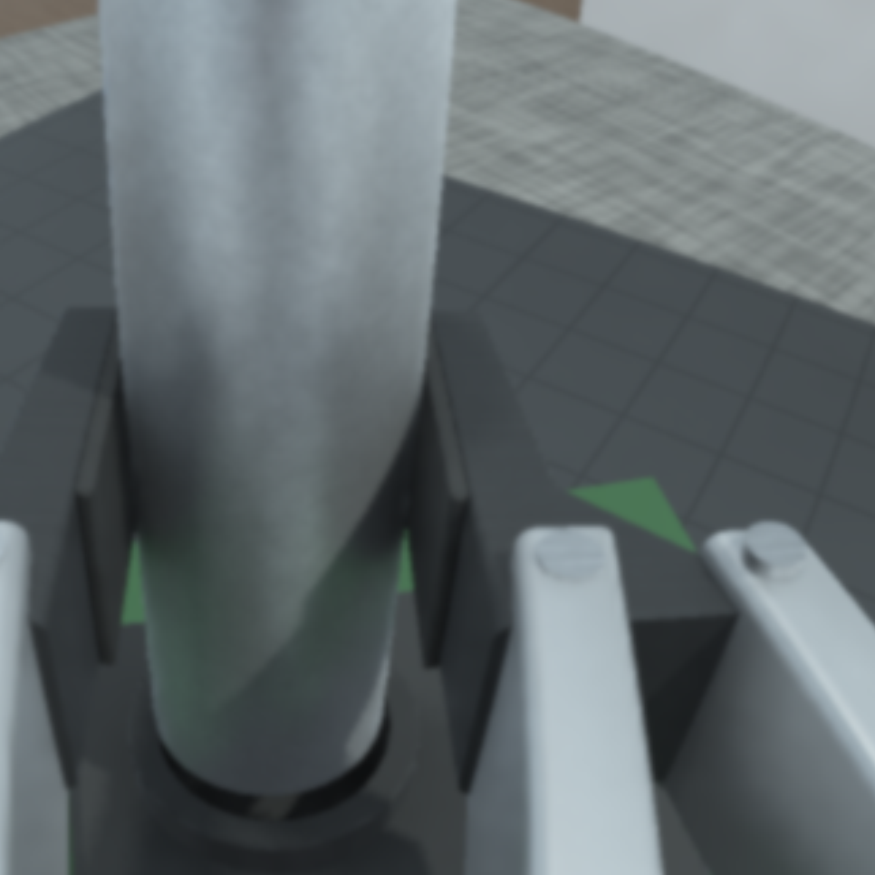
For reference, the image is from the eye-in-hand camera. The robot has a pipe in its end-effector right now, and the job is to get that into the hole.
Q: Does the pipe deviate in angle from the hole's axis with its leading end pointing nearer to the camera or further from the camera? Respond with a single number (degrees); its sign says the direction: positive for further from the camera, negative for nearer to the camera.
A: -3

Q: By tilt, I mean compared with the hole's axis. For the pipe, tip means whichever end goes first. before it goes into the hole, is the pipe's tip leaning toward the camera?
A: yes

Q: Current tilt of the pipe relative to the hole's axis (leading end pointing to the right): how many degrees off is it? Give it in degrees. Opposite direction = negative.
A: 0

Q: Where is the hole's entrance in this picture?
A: (273, 720)

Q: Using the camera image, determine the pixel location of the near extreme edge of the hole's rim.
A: (273, 821)

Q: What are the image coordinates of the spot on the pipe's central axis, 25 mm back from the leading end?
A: (270, 548)

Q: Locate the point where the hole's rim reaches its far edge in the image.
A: (274, 631)

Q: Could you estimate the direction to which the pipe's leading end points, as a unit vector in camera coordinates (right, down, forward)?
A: [-0.01, 0.86, 0.51]

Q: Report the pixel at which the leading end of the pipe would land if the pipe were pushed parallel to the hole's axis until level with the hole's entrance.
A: (268, 720)
